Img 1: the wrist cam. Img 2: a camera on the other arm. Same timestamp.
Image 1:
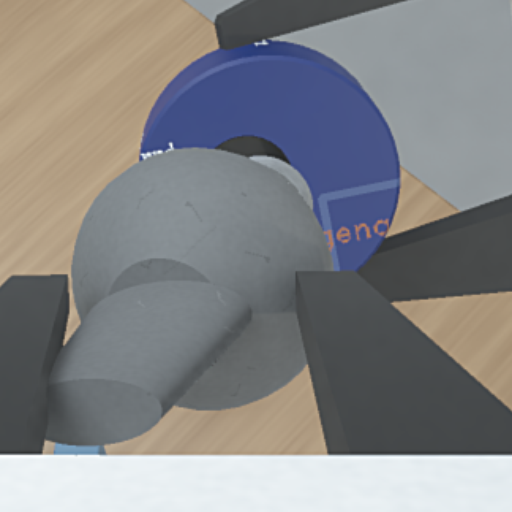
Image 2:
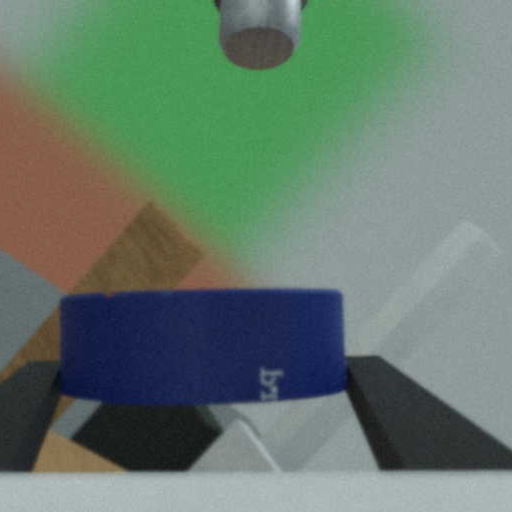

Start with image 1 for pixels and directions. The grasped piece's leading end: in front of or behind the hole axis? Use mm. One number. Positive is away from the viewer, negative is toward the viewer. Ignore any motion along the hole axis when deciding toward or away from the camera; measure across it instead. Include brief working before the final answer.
Image 1: tip at x=266, y=200, hole at x=246, y=180
Image 2: tip at x=258, y=49, hole at x=209, y=294
Let g be the gap along the axis, d the offset away from image 1's camera, and s the offset to the right in image 1
s ≈ 2.4 mm
In image 1 it looks 3.4 mm out along the axis: 0.3 g + 0.95 d - 0.02 s = 3.4
In image 2 it looks 42.7 mm out along the axis: 1.0 g + 0.03 s = 42.7
Solving: g = 42.6 mm, d = -9.8 mm
Answer: -9.8
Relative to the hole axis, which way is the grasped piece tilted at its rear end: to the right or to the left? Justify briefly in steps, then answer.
Tip at x=266, y=200
50 mm back along its center line: x=157, y=330
If it were straight, that would be at x=302, y=350
The difference has a component of 138.5 px to the left
At about 9.58 px/mm, that's 138.5 / 9.58 = 14.5 mm
Its rear end leans asin(14.5 / 50) = 17° that way, so its tip points to the right
Answer: Left
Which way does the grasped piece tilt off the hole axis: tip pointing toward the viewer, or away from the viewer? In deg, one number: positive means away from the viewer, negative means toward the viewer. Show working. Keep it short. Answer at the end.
Tip at x=266, y=200
50 mm back along its center line: x=157, y=330
If it were straight, that would be at x=302, y=350
The difference has a component of 38.2 px toward the viewer
At about 8.85 px/mm, that's 38.2 / 8.85 = 4.3 mm
Its rear end leans asin(4.3 / 50) = 5° that way, so its tip points away from the viewer
Answer: 5
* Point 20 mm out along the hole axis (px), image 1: x=253, y=215
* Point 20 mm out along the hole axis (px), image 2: x=206, y=181
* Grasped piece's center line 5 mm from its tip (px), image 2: x=259, y=25
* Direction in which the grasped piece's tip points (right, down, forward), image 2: [-0.09, 0.94, -0.34]
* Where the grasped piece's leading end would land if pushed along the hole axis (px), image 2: x=265, y=292
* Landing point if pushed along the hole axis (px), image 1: x=248, y=127
